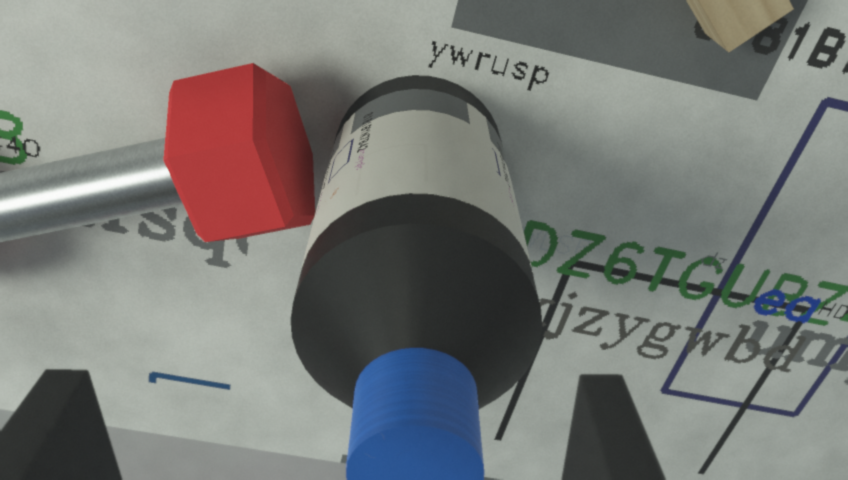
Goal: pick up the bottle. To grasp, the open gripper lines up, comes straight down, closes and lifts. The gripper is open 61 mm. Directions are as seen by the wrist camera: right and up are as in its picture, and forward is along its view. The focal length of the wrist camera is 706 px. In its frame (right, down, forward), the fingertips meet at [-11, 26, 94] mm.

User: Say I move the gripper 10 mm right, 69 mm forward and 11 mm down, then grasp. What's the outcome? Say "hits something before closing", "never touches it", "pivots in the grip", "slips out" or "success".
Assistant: success

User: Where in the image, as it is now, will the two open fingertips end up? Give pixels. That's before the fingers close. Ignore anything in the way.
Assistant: [283, 398] and [549, 400]

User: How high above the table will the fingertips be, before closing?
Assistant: 129 mm
